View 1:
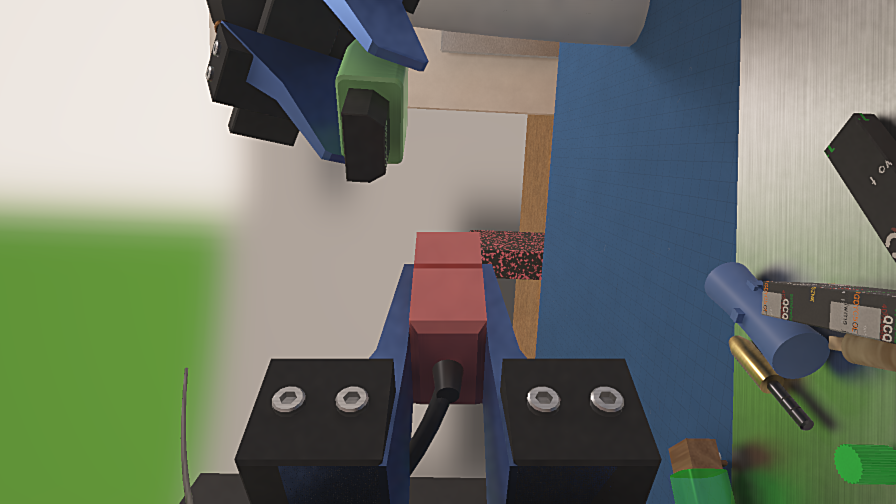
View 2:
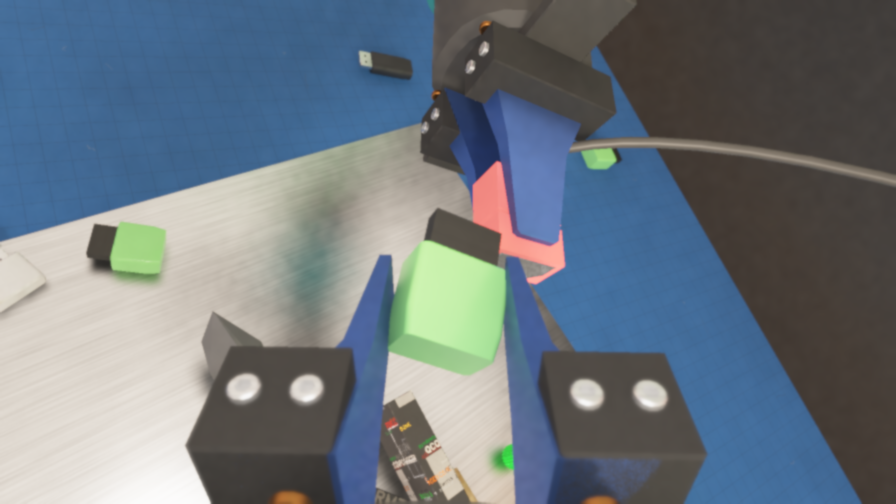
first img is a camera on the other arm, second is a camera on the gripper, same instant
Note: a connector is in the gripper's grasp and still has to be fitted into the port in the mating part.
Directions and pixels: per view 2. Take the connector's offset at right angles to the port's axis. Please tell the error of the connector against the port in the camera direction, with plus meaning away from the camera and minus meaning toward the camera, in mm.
-31.0 mm

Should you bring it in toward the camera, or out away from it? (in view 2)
Out away from it

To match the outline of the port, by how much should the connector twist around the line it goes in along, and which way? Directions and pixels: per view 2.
Clockwise, 4°.

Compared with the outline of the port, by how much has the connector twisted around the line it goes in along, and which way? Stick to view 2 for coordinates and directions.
Anticlockwise, 4°.

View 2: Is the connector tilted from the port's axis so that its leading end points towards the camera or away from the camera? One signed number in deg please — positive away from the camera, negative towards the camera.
4

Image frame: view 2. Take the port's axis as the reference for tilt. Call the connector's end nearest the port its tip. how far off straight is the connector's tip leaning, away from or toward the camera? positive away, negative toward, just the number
+4°

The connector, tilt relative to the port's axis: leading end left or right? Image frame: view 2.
Right

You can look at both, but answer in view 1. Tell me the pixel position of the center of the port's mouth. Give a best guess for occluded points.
[447, 272]

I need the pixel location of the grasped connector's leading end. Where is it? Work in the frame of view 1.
[364, 150]

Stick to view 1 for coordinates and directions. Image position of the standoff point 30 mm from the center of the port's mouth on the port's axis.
[447, 208]

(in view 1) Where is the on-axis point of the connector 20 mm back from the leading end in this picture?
[375, 104]

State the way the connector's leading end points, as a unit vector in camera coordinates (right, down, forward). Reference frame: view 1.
[-0.02, 0.69, -0.72]

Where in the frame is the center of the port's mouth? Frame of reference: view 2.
[518, 267]

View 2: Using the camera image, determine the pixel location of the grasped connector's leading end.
[462, 228]

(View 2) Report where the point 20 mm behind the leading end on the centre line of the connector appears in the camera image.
[449, 301]

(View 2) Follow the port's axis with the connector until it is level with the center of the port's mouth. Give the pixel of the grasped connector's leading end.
[462, 213]

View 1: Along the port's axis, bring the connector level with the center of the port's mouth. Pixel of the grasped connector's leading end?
[361, 159]

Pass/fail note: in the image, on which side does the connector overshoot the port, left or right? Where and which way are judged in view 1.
Left

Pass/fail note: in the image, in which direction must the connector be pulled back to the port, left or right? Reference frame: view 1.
Right
